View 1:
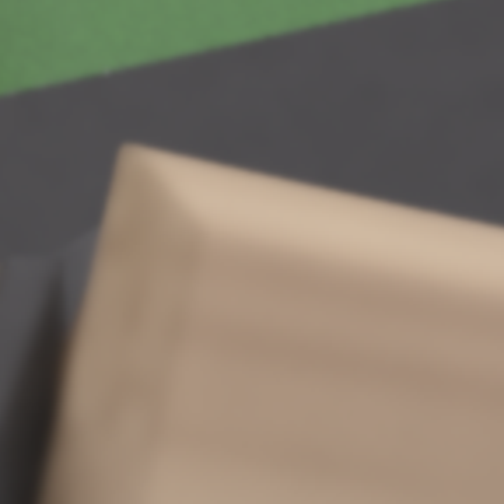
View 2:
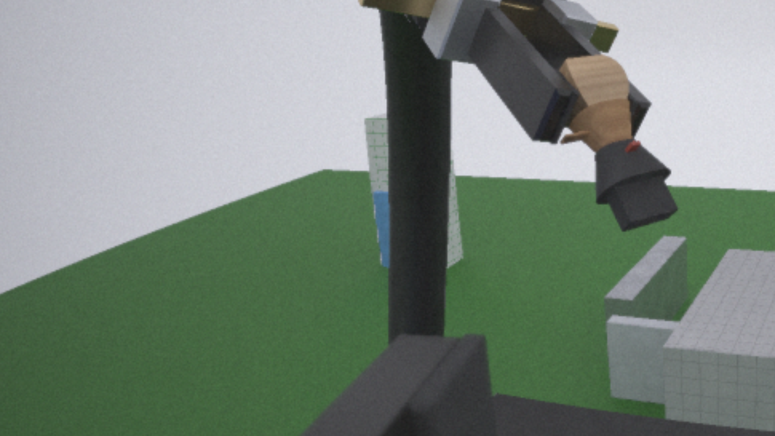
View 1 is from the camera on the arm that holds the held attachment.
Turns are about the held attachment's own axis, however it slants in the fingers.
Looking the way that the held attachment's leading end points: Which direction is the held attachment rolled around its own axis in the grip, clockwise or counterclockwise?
Clockwise

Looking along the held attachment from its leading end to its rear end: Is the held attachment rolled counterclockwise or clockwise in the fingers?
Counterclockwise

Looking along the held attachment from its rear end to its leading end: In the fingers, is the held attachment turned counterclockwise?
No

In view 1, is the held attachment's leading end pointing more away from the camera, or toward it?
Away
